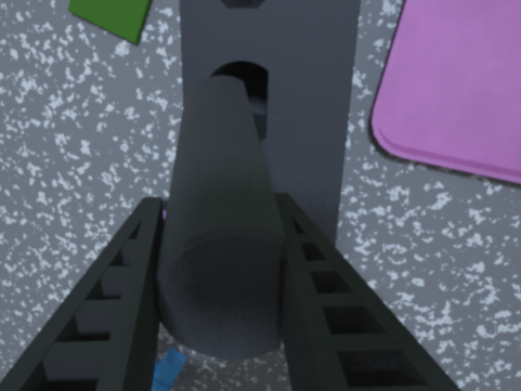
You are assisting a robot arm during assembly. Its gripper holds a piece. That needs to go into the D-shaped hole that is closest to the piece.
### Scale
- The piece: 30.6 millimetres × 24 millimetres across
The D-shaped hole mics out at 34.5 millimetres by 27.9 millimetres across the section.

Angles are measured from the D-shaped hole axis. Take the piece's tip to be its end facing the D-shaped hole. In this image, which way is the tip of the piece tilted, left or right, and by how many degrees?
Left, 15 degrees

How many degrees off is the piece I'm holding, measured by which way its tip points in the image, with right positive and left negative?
-15°

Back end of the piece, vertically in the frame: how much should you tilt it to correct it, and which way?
3°, up

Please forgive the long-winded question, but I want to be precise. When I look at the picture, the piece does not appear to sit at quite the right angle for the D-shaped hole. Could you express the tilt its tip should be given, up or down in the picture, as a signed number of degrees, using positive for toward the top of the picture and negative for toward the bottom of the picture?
-3°

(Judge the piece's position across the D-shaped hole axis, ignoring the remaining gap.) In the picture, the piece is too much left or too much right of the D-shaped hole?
Too much left

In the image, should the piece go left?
No

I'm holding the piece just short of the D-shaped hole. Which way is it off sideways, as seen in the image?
Left.

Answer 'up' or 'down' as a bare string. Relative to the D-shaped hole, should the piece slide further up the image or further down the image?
up

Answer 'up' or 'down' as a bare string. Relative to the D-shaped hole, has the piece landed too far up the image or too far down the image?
down
